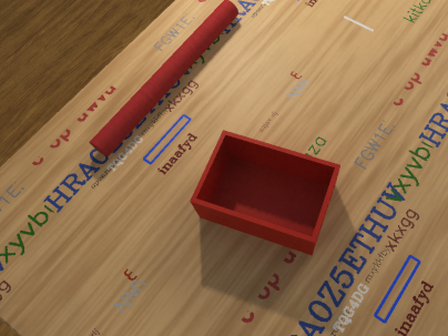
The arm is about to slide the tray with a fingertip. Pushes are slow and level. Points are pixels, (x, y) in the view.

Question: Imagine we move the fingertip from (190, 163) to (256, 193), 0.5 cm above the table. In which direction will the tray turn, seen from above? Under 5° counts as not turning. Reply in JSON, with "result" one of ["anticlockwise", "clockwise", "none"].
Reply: {"result": "none"}
